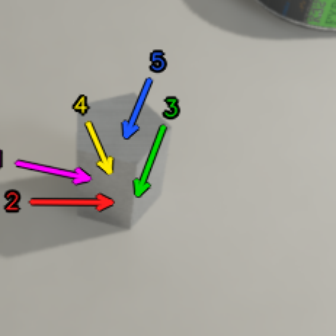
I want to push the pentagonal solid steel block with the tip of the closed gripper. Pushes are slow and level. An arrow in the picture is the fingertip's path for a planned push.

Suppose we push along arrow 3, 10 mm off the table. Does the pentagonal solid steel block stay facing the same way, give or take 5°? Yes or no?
No
